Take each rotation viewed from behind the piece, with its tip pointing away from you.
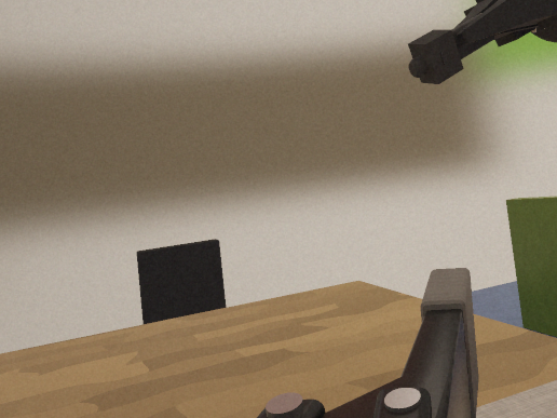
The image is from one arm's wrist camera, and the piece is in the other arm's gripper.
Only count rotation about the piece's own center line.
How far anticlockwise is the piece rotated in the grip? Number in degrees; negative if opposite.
16

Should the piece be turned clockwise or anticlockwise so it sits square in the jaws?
Clockwise
